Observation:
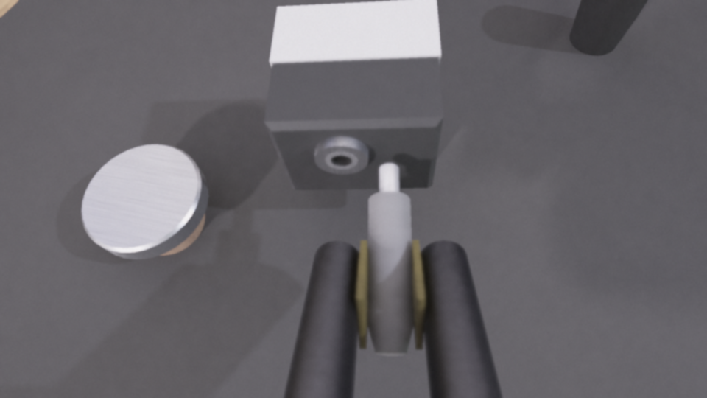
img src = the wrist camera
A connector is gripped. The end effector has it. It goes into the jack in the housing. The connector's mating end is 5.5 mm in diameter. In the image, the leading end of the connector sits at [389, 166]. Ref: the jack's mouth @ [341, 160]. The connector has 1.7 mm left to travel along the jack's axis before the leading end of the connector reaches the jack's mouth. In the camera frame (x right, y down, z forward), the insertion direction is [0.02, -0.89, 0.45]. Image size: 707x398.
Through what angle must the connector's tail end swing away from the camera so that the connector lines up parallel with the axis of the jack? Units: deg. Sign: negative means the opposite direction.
-1

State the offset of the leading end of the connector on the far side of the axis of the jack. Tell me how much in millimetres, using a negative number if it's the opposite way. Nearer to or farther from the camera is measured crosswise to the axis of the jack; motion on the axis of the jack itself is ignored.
-0.1
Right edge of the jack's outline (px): [351, 161]
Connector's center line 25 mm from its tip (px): [389, 248]
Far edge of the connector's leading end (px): [388, 169]
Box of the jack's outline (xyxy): [330, 155, 351, 166]
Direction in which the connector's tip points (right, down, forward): [0.03, -0.89, 0.45]
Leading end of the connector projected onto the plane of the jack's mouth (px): [388, 161]
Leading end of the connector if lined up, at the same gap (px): [341, 165]
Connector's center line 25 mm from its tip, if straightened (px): [390, 248]
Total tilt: 1°
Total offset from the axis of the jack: 13.8 mm
